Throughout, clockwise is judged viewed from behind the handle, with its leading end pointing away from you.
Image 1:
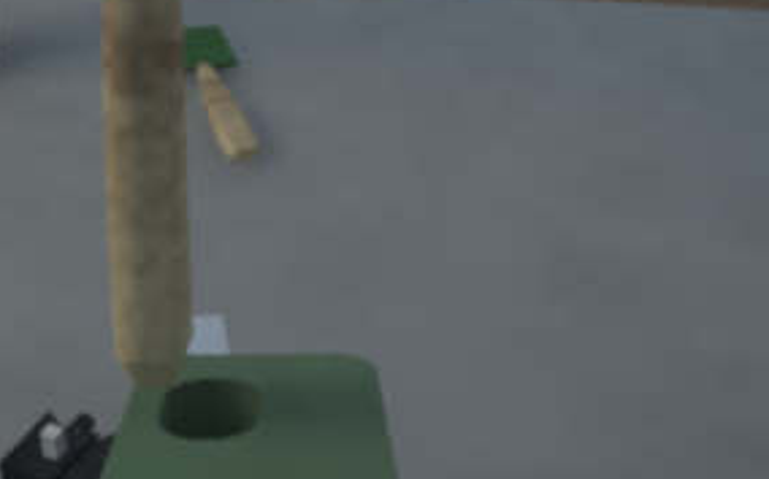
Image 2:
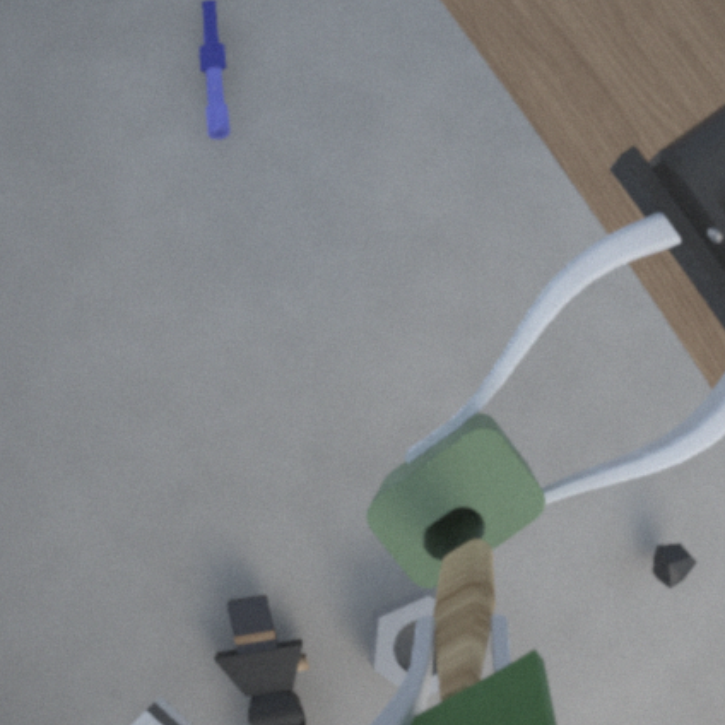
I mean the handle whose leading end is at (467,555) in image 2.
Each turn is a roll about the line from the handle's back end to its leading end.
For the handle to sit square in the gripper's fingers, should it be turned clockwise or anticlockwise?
clockwise

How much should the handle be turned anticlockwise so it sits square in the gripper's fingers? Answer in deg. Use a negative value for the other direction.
-32
